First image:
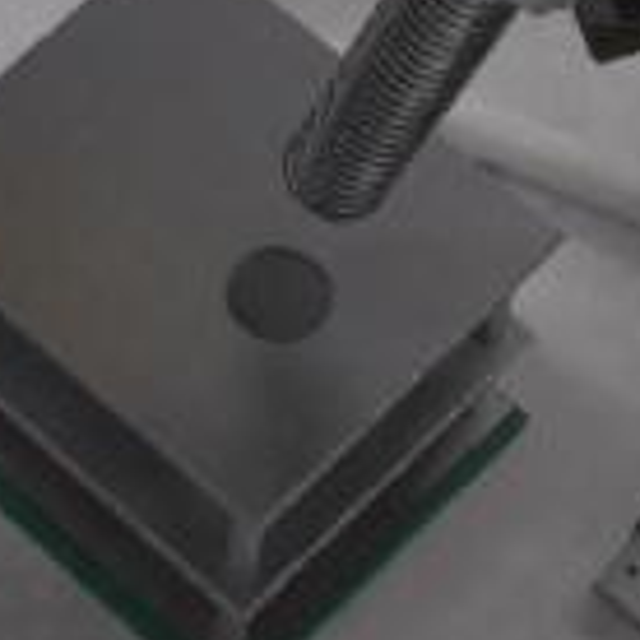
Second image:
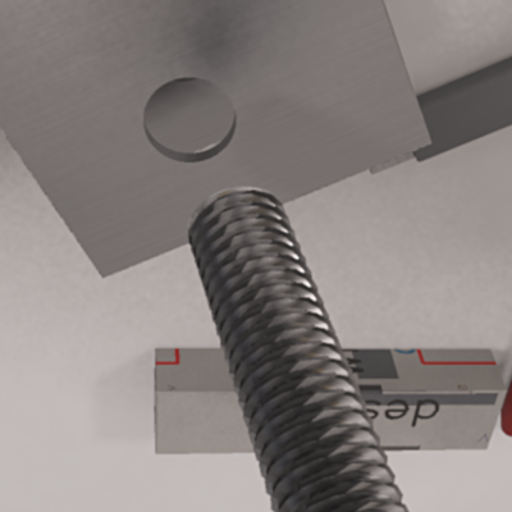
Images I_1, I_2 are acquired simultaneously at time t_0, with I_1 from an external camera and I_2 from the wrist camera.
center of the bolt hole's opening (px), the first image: (279, 294)
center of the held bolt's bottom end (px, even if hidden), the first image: (333, 176)
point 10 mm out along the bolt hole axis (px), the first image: (284, 261)
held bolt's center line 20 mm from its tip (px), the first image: (375, 113)
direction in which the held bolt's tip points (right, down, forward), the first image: [-0.17, 0.46, 0.87]
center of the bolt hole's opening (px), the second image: (189, 121)
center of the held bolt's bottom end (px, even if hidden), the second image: (235, 223)
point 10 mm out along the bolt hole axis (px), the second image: (192, 150)
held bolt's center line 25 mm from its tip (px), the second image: (278, 341)
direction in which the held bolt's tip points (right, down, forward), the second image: [-0.27, -0.76, 0.59]
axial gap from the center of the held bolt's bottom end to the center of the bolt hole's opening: 32 mm
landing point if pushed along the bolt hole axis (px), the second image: (221, 122)
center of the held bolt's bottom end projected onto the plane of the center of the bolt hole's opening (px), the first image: (313, 284)
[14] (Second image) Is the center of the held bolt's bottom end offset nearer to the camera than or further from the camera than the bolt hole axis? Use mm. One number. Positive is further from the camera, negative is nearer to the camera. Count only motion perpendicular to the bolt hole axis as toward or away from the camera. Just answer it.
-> 1
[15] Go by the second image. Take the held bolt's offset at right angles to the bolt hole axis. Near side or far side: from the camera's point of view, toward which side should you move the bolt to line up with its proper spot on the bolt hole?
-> Near side
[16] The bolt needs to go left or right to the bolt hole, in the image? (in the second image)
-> Left
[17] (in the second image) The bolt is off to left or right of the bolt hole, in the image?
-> Right
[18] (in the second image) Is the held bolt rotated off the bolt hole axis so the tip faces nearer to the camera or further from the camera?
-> nearer
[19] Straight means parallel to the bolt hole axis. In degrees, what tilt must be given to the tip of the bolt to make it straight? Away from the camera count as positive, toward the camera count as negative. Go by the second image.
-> +8.8°
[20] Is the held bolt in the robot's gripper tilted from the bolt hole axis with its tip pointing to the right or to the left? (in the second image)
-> left
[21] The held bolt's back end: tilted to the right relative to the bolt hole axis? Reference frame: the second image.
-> yes
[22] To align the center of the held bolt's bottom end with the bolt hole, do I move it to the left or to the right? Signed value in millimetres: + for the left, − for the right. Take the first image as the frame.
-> 5
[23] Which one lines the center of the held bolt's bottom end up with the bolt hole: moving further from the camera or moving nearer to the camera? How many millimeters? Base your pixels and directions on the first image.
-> 3 mm nearer
